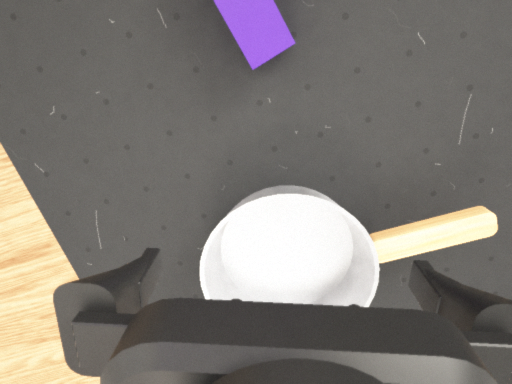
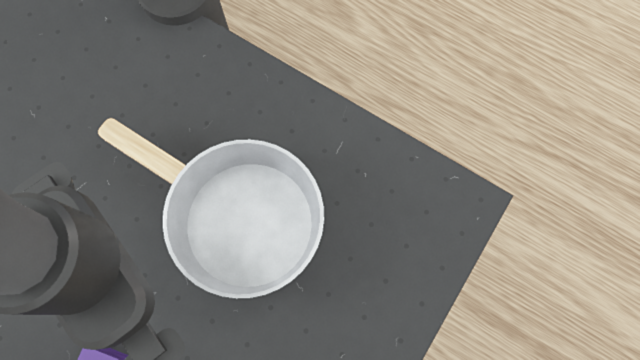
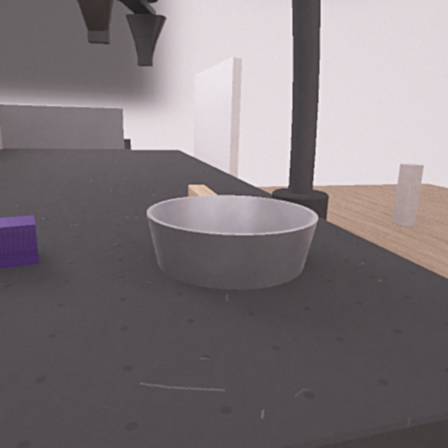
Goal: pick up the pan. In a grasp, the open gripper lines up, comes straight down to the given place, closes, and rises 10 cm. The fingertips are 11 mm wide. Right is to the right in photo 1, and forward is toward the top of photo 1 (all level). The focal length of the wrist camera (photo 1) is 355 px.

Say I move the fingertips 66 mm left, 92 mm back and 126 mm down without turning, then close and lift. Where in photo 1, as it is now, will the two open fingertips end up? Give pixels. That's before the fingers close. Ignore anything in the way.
(138, 275) and (262, 281)

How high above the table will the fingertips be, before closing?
51 mm

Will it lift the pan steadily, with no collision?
No
